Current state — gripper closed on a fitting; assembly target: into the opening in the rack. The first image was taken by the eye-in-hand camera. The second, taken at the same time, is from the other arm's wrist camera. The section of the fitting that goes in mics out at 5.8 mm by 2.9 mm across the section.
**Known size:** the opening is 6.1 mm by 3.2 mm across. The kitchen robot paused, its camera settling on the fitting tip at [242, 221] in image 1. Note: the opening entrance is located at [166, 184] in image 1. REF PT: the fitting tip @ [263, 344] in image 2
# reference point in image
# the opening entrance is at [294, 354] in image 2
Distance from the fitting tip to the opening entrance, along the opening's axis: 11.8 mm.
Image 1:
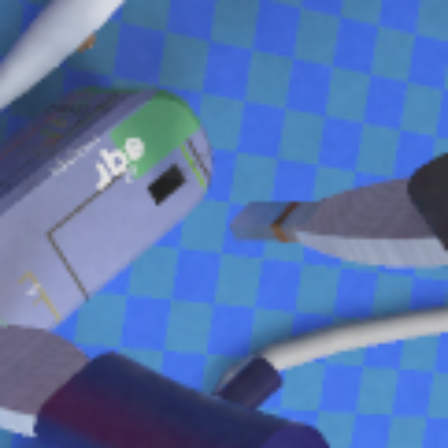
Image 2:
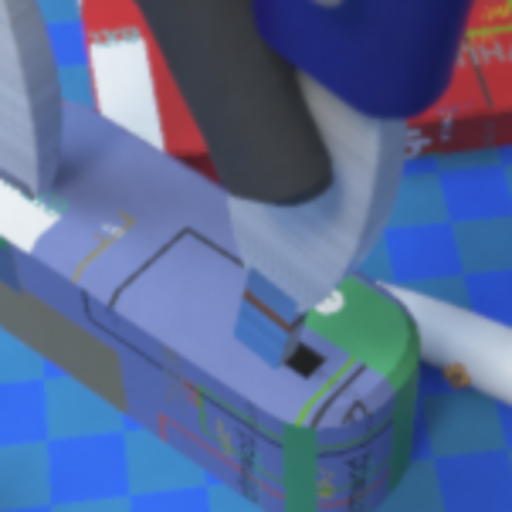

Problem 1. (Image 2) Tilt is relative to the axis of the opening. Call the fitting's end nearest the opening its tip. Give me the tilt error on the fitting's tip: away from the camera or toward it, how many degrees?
Away from the camera, 10.3°

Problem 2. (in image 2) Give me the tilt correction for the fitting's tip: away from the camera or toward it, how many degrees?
Toward the camera, 10.3°

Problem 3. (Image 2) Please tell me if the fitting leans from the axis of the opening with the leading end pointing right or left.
left

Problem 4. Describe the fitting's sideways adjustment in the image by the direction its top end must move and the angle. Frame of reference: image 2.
Left, 8.4°

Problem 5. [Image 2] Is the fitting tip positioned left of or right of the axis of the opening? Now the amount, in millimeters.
3.2 mm left

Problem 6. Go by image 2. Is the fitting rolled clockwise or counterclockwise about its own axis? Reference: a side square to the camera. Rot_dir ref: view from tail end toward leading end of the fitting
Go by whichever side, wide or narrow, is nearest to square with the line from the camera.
clockwise

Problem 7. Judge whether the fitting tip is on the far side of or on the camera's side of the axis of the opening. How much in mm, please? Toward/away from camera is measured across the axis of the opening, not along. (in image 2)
7.2 mm to the camera's side
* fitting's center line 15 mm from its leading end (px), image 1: [319, 221]
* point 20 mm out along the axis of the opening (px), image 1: [240, 195]
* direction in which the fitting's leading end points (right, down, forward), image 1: [-0.62, 0.00, 0.78]
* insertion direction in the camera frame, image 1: [-0.45, -0.11, 0.89]
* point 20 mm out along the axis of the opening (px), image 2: [292, 236]
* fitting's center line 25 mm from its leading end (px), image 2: [299, 219]
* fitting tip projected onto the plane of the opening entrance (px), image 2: [266, 409]
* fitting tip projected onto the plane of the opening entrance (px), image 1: [199, 214]
